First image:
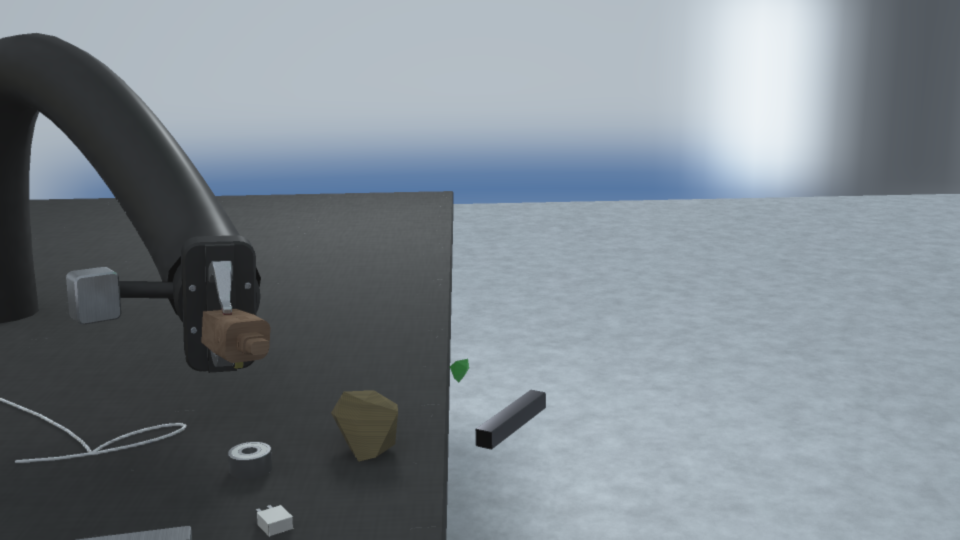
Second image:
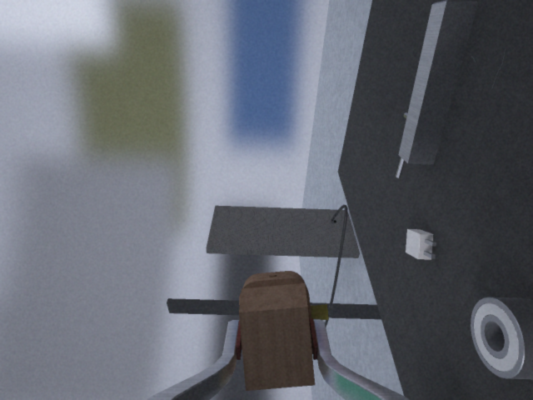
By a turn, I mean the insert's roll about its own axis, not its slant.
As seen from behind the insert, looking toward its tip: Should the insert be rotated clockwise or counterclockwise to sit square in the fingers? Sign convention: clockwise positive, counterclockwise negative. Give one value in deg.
5

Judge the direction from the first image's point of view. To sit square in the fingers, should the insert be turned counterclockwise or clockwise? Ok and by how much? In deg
5 deg counterclockwise

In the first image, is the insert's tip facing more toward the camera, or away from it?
toward

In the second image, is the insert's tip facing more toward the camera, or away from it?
away
